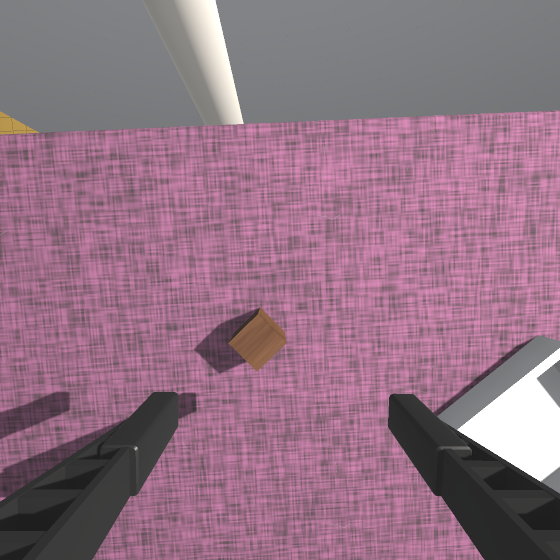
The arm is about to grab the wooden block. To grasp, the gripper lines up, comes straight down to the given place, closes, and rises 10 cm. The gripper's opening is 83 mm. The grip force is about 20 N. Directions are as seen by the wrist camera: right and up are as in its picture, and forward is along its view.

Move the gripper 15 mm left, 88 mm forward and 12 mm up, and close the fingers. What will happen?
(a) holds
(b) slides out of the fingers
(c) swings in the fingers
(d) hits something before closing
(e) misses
a
